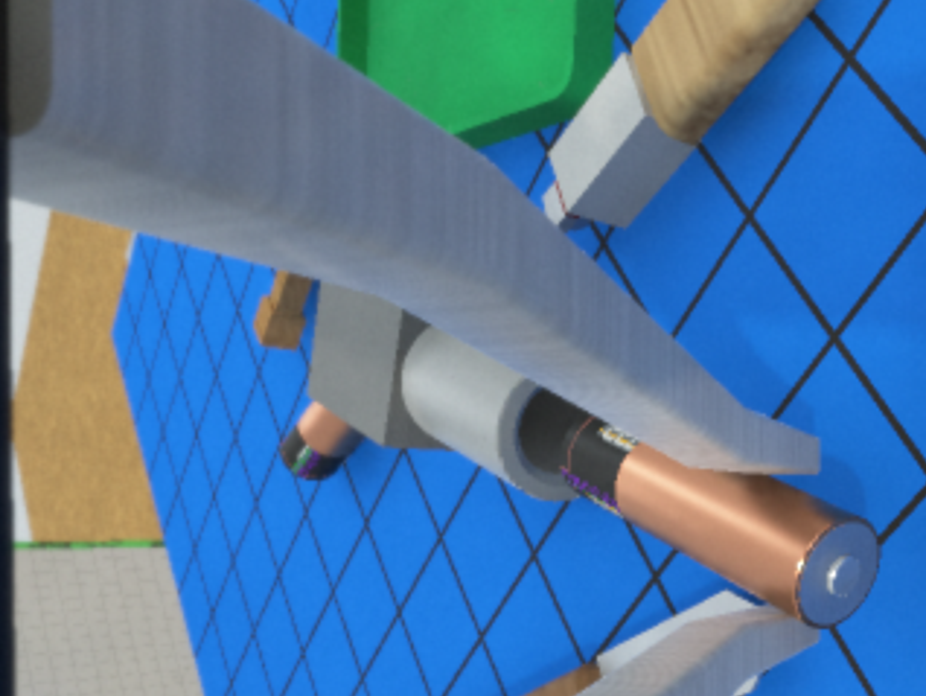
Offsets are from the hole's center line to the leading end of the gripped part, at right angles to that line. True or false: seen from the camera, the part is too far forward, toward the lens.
True
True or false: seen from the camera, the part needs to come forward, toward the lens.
False
